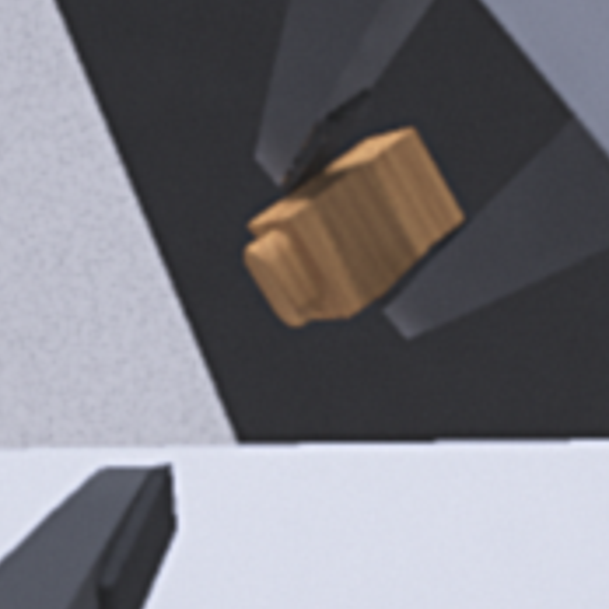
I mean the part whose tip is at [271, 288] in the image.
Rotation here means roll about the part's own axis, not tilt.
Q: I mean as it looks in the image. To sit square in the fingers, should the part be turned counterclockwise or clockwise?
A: counterclockwise
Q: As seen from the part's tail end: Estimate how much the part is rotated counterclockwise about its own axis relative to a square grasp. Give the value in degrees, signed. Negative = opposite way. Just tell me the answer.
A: 19
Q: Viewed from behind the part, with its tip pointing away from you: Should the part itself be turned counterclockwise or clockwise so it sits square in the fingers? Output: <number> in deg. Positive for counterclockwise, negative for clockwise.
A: -19
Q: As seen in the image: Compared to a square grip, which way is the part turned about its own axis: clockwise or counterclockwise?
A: clockwise
